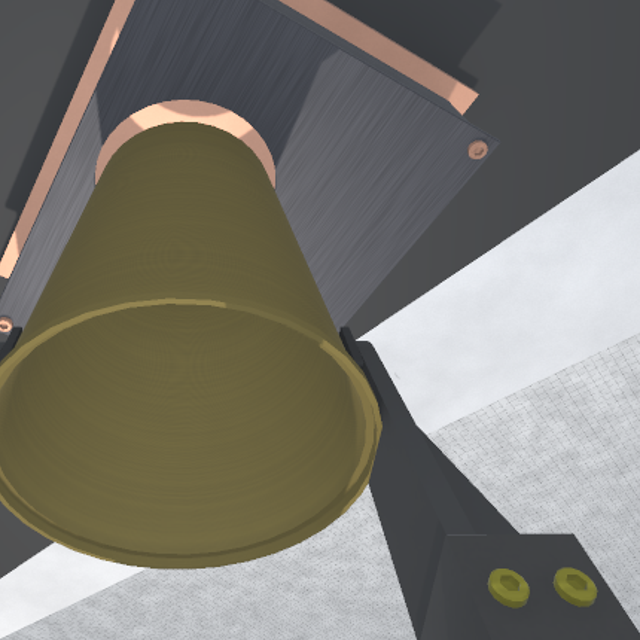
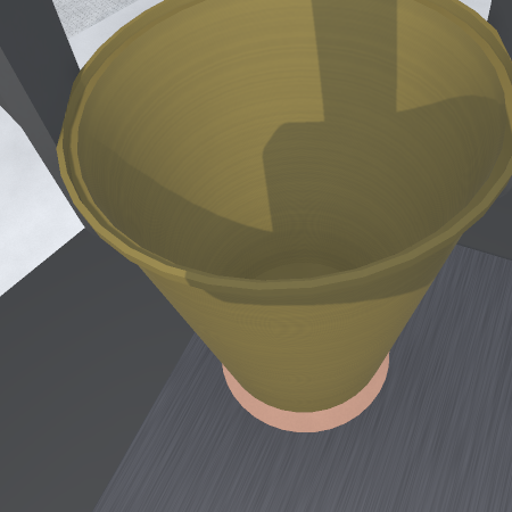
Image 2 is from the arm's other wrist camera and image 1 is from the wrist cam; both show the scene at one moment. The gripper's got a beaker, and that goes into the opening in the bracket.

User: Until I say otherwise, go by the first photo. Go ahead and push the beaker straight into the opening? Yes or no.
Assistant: Yes. It's lined up and straight, so push it straight in.
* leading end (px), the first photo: [185, 203]
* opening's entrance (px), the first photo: [185, 187]
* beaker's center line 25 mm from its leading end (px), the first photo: [184, 247]
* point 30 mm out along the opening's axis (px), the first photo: [184, 236]
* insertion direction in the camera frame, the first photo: [-0.02, -0.55, 0.83]
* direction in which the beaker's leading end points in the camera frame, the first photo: [-0.02, -0.55, 0.83]
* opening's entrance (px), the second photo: [303, 345]
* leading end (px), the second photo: [302, 330]
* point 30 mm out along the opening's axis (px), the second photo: [300, 307]
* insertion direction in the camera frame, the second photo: [0.11, 0.51, 0.85]
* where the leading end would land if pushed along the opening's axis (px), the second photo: [303, 344]
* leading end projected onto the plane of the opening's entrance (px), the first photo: [185, 186]
